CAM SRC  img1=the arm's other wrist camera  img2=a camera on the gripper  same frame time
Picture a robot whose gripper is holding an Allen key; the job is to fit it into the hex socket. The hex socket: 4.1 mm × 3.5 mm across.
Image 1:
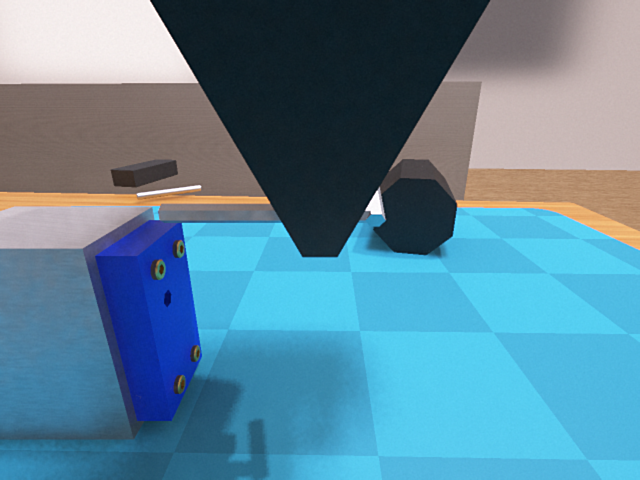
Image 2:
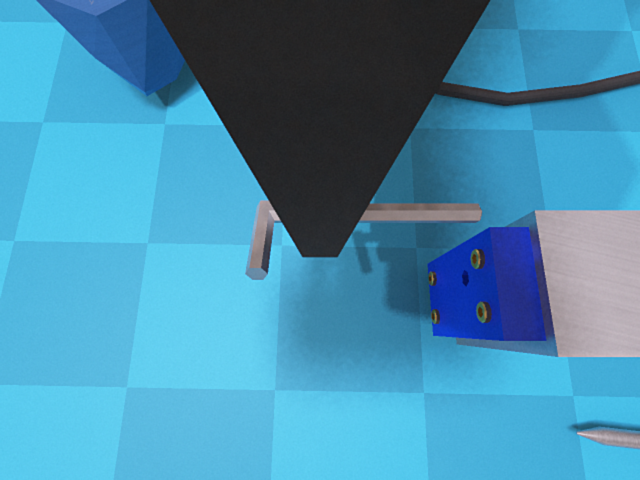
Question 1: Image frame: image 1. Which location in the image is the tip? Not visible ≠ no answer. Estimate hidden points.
(161, 213)
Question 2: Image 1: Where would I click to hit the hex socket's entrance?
(167, 298)
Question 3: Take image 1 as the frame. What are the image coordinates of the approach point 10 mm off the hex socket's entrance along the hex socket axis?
(212, 298)
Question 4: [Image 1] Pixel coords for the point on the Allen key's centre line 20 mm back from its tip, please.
(274, 213)
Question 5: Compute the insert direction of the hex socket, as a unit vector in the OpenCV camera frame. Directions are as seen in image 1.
[-1.00, 0.00, 0.00]
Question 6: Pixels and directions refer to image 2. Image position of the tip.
(478, 213)
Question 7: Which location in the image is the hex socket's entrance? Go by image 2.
(465, 278)
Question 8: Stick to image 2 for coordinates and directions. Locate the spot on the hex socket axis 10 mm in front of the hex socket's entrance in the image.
(422, 278)
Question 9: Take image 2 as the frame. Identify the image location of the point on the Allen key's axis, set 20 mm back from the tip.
(365, 213)
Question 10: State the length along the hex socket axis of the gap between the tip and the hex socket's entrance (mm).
6 mm
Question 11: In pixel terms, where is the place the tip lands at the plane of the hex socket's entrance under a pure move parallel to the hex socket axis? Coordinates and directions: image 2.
(511, 213)
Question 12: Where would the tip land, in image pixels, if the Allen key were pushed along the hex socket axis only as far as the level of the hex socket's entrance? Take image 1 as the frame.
(128, 213)
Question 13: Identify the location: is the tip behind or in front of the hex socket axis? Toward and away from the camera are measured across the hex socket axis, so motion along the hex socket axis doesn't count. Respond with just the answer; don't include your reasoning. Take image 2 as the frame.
in front
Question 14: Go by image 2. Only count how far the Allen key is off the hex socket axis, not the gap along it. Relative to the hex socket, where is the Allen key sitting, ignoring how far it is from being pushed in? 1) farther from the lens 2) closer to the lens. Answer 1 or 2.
2
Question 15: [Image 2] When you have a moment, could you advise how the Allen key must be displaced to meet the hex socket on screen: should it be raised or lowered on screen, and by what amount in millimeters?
Lowered, 13 mm
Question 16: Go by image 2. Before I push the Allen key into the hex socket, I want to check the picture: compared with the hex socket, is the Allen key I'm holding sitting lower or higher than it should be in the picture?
higher
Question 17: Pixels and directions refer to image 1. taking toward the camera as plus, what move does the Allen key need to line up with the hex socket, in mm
-17 mm
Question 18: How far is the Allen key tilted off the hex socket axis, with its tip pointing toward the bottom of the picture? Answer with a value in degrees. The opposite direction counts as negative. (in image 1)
0
